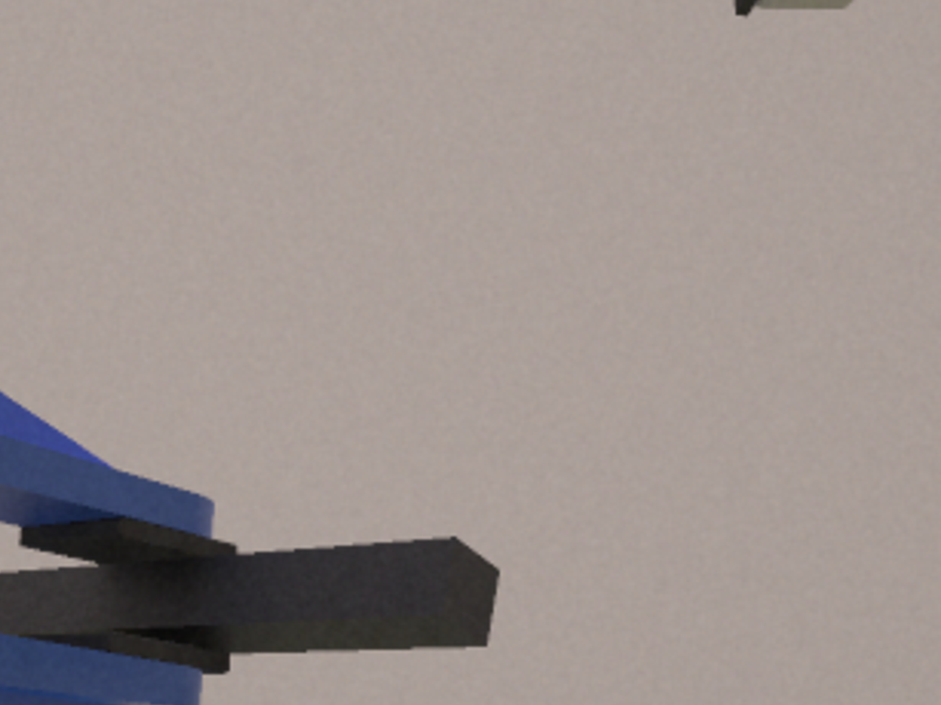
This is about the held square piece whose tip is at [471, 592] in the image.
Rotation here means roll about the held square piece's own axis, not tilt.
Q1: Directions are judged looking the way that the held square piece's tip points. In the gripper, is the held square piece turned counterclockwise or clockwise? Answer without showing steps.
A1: Counterclockwise

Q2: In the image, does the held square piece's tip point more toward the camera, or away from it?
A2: Toward
